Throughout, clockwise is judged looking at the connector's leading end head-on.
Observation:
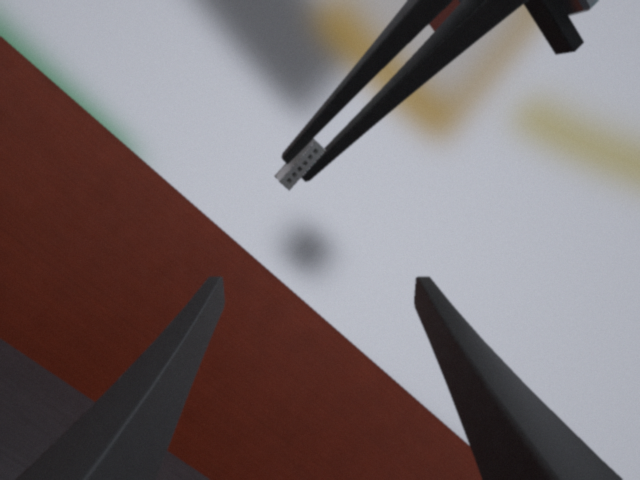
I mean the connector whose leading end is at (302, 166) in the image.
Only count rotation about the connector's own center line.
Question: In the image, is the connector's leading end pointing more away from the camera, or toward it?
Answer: toward
